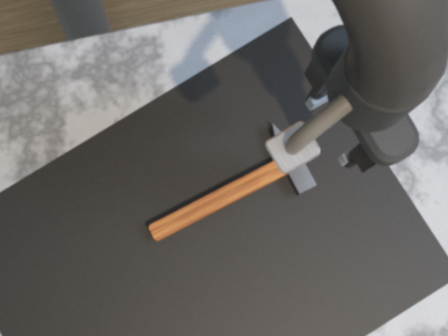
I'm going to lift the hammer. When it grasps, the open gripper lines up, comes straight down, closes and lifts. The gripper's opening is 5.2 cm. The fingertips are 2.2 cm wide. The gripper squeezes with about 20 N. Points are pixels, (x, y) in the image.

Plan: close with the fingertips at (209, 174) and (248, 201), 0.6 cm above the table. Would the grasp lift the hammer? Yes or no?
Yes
